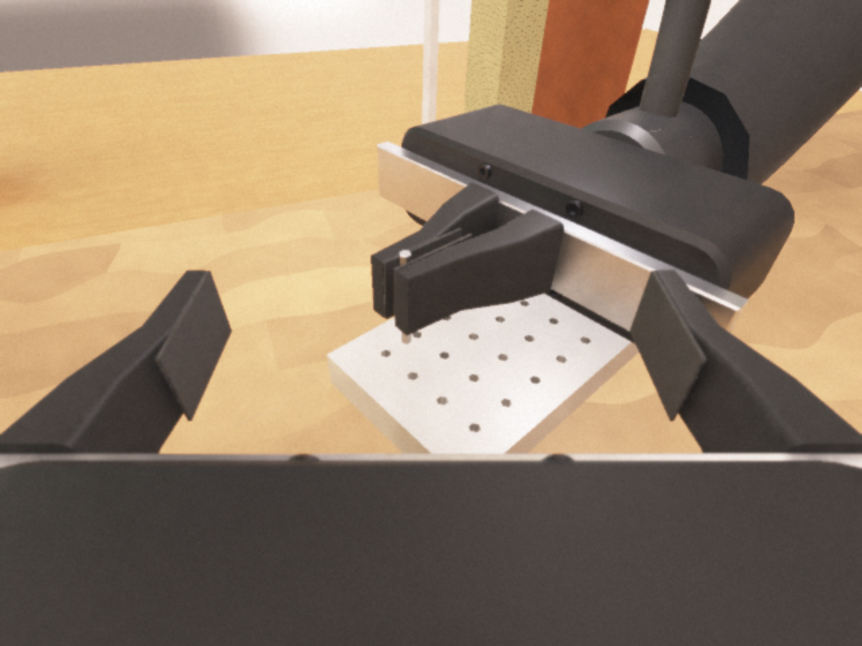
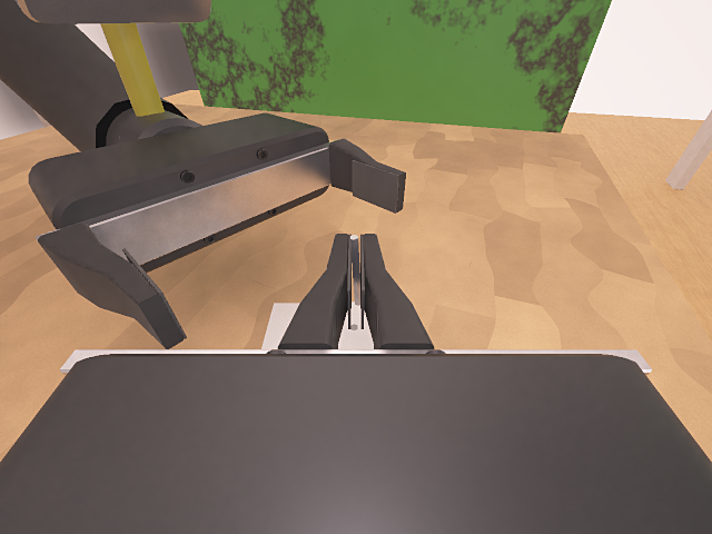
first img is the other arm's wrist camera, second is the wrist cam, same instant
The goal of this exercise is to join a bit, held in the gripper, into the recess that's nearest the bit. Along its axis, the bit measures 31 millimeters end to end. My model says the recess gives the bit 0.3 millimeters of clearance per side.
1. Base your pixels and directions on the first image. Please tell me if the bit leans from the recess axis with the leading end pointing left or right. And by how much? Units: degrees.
0°
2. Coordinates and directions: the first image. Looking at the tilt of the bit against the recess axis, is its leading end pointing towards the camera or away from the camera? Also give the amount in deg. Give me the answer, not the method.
Away, 2°
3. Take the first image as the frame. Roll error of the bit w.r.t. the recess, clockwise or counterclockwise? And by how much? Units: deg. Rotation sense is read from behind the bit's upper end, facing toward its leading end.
Can't tell exactly from this view: probably between 31° clockwise and 8° counterclockwise. A closer look or another angle would help.
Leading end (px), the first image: [406, 341]
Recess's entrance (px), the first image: [412, 376]
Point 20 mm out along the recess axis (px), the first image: [413, 327]
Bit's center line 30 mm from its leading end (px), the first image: [405, 257]
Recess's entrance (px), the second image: [354, 327]
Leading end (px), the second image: [358, 303]
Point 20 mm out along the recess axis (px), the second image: [352, 294]
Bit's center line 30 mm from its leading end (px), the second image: [354, 240]
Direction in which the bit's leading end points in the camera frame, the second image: [0.05, 0.78, 0.62]
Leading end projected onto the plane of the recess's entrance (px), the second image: [358, 325]
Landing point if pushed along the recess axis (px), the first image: [406, 373]
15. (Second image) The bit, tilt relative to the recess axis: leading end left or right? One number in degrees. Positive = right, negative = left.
+2
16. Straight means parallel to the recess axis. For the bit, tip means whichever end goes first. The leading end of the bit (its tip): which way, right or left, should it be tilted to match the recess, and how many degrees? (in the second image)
Left, 2°
